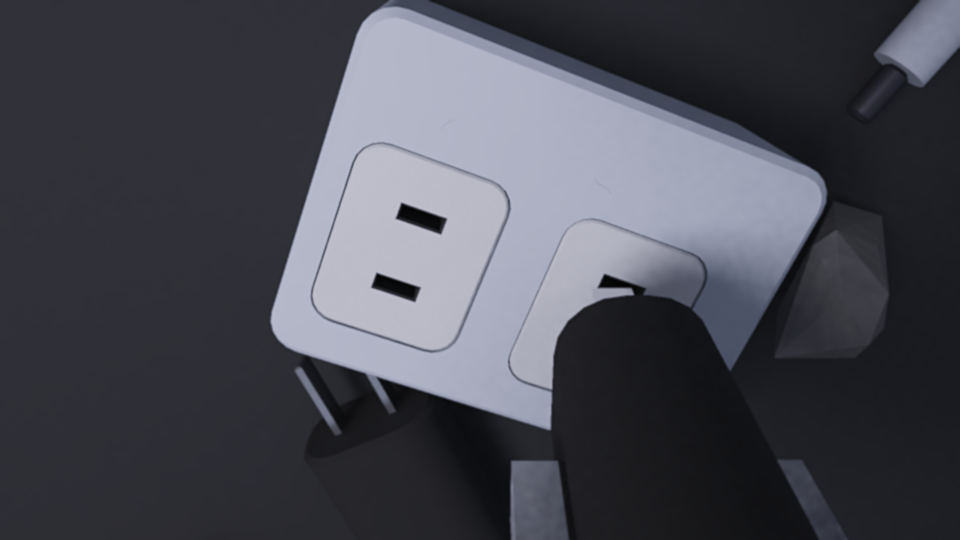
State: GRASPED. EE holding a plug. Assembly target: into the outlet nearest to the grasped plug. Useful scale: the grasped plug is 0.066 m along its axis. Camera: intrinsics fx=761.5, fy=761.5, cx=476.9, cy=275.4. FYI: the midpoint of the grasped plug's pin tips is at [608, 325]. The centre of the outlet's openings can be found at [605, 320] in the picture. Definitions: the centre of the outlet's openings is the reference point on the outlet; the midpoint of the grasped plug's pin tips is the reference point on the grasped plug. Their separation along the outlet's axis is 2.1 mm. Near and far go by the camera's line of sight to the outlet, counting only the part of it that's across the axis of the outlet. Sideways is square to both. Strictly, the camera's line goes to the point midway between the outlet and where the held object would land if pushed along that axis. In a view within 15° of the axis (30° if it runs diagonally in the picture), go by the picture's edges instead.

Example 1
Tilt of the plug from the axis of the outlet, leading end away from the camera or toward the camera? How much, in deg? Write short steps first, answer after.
If it were straight, the plug would be seen about 29° from end-on
It's seen about 31° from end-on
Its back end leans 31 - 29 = 2° away from the camera, so its leading end points toward the camera
Answer: toward, 2 deg
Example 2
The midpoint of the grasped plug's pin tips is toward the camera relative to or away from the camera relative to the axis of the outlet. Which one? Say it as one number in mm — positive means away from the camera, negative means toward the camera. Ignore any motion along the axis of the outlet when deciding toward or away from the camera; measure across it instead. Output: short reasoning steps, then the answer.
Leading end at [608, 325], outlet at [605, 320]
Gap along the axis ≈ 2.1 mm
Pushed straight in, it lands at [606, 319]
Its miss has a component of 0.7 px toward the camera
Scale that way ≈ 5.24 px/mm
Offset = 0.7 / 5.24 = 0.1 mm
Answer: -0.1
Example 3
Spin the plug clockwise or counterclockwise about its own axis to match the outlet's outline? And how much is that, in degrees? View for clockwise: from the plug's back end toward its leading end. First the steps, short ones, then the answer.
Across its leading end, its midline runs from [589, 325] to [627, 325]
Matched to the outlet, that would run from [591, 319] to [625, 331]
So it's rolled about 21° counterclockwise
Answer: clockwise, 21 deg
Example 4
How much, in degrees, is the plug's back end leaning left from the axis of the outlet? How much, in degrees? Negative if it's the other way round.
3
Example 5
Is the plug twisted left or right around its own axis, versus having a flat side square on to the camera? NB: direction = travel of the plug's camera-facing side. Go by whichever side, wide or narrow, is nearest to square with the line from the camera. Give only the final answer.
right
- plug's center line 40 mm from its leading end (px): [658, 492]
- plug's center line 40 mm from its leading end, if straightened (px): [671, 478]
